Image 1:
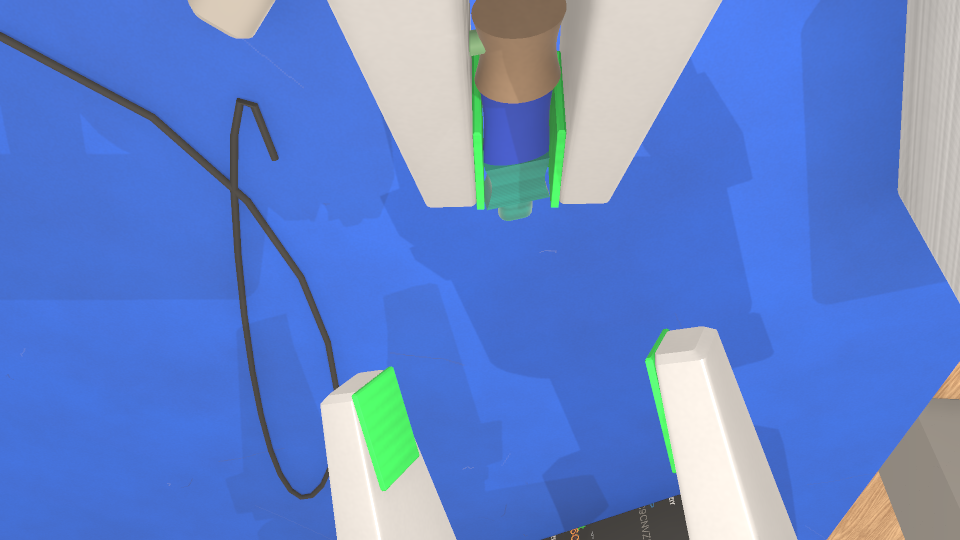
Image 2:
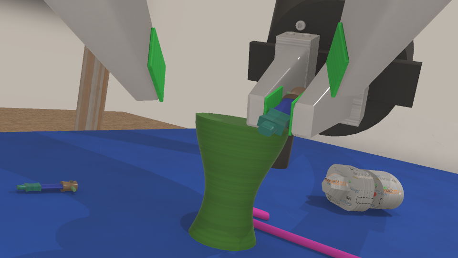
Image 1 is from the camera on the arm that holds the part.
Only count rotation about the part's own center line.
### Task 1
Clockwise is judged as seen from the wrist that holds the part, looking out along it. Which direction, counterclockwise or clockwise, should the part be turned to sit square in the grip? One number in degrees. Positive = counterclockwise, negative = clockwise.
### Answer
-12.2

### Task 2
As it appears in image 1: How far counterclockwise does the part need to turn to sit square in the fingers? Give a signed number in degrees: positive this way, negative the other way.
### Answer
-12.2

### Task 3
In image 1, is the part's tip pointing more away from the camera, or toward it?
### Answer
Away
